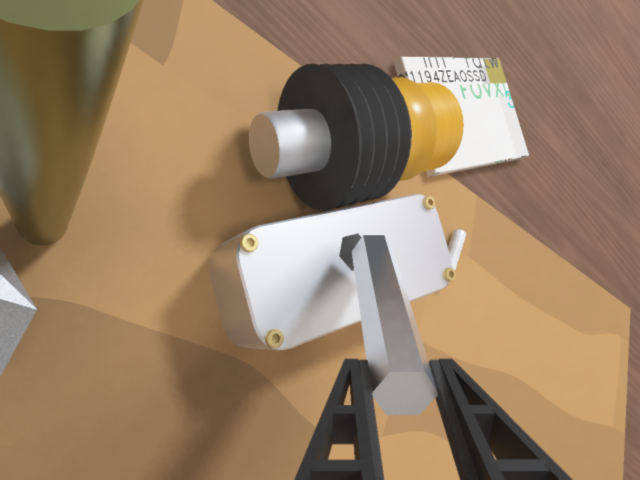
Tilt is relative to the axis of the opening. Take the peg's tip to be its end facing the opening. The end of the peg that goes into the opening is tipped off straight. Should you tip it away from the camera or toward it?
toward
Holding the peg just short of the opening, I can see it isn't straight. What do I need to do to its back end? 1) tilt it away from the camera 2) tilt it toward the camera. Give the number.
1
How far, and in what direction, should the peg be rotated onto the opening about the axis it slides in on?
7 degrees counterclockwise
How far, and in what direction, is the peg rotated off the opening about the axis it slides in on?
7 degrees clockwise
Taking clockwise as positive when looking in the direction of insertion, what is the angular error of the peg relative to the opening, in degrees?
7°
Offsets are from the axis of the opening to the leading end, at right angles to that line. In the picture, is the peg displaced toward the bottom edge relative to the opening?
Yes
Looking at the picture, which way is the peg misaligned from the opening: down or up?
Down
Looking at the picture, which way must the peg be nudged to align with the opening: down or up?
Up
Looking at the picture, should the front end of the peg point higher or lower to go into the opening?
lower
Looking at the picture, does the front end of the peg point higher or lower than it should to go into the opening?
higher
